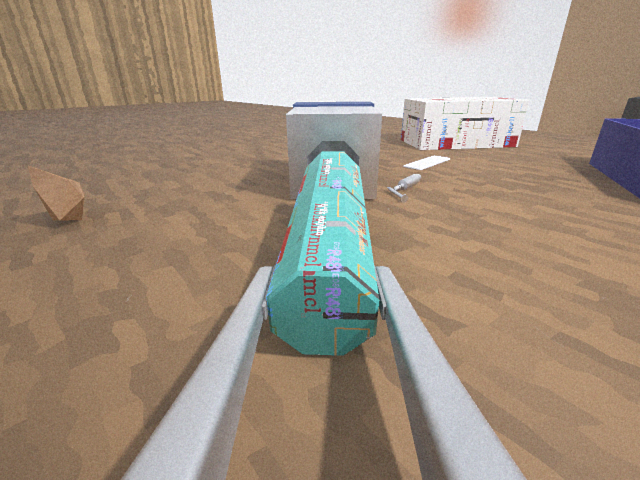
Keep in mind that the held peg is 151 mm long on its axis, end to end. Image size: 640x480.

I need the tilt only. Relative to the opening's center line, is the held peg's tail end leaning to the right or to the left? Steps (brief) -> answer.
Tip at (332, 177)
50 mm back along its center line: (330, 203)
If it were straight, that would be at (333, 199)
The difference has a component of 2.3 px to the left
At about 1.64 px/mm, that's 2.3 / 1.64 = 1.4 mm
Its tail end leans asin(1.4 / 50) = 2° that way, so its tip points to the right
=> left
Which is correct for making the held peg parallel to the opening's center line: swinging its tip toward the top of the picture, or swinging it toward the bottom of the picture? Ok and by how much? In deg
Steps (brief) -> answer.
Tip at (332, 177)
50 mm back along its center line: (330, 203)
If it were straight, that would be at (333, 199)
The difference has a component of 4.6 px toward the bottom of the picture
At about 1.56 px/mm, that's 4.6 / 1.56 = 2.9 mm
Its tail end leans asin(2.9 / 50) = 3° that way, so its tip points toward the top of the picture
=> down, 3 deg
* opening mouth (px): (333, 167)
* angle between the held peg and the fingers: 6 deg
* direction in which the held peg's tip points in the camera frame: [0.06, -0.49, 0.87]
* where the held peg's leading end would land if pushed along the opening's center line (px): (332, 168)
